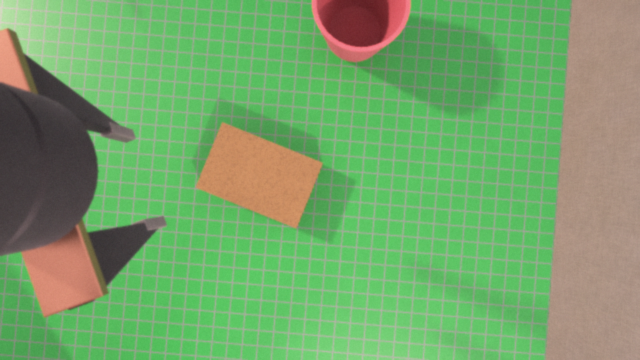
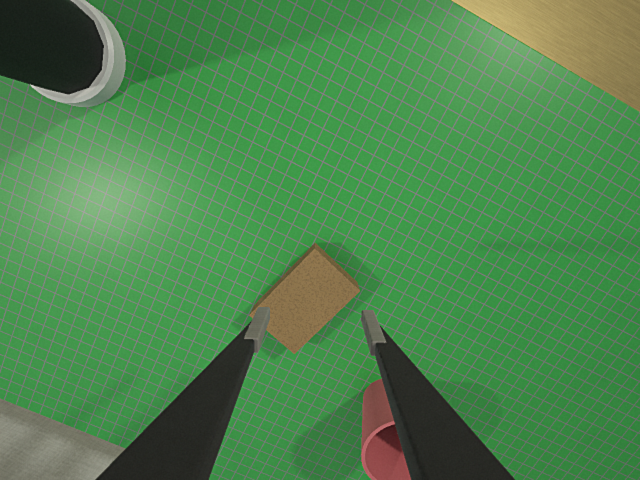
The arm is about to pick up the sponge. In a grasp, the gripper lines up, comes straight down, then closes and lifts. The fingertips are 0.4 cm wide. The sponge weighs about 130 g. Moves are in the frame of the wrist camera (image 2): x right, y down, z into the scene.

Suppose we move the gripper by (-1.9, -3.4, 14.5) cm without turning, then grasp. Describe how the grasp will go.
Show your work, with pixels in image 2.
Open fingertips: (273, 245) and (322, 247)
Their height above the table: 1.4 cm
Way in: clear.
The fingers overlap it by 1.2 cm from their tips.
They only catch its edge, so the first finger pushes it aside.
Answer: A finger catches its edge, and pushes it aside.

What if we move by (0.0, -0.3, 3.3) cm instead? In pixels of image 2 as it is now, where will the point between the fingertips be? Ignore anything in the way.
(316, 297)

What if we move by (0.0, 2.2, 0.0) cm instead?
(315, 354)

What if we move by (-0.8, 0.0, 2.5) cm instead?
(304, 304)

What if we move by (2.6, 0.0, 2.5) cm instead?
(357, 304)

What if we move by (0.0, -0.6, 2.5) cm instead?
(316, 295)

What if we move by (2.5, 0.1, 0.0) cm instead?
(362, 315)

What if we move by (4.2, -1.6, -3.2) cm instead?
(409, 294)
